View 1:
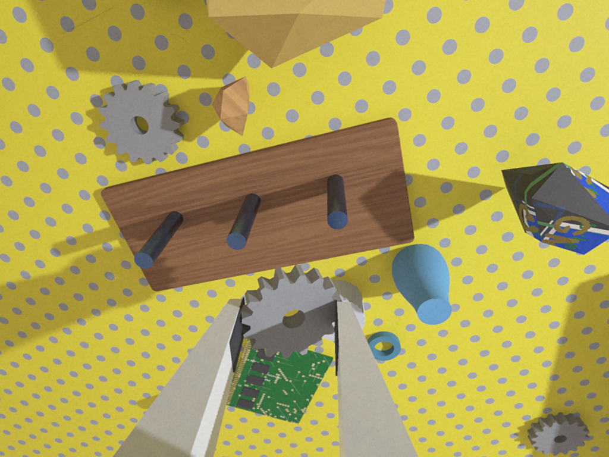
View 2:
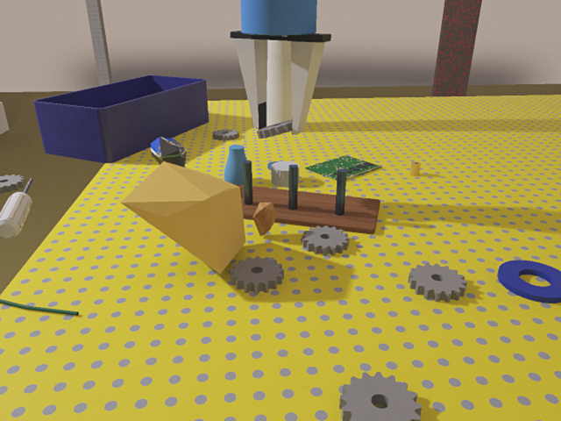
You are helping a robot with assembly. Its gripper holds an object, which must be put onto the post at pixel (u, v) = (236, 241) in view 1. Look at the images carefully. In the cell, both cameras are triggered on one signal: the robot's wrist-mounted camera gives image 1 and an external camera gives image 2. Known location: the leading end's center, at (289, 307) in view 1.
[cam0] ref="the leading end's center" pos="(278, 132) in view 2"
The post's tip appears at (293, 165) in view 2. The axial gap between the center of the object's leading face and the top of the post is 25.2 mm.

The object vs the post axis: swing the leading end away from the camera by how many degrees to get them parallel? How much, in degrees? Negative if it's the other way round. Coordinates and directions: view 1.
-5.1
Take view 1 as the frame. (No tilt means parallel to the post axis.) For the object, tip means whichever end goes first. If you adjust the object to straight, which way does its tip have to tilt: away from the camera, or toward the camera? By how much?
Toward the camera, 5.1 degrees
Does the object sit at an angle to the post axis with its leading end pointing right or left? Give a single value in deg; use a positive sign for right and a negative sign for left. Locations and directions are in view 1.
-17.3
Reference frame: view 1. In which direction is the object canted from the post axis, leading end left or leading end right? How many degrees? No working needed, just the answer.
left, 17.3°
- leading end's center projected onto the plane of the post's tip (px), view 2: (278, 156)
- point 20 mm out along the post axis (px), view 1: (226, 265)
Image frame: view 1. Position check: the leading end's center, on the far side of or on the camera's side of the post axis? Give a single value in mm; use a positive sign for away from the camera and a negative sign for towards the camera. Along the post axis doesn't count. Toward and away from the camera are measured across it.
+9.2
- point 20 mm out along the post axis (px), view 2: (293, 145)
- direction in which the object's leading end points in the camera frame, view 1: [-0.26, -0.45, 0.85]
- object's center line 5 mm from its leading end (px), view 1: (292, 314)
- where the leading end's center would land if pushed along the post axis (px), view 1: (293, 272)
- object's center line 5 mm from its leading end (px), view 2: (277, 127)
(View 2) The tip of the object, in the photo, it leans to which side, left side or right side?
right
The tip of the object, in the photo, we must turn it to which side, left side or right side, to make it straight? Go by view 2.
left
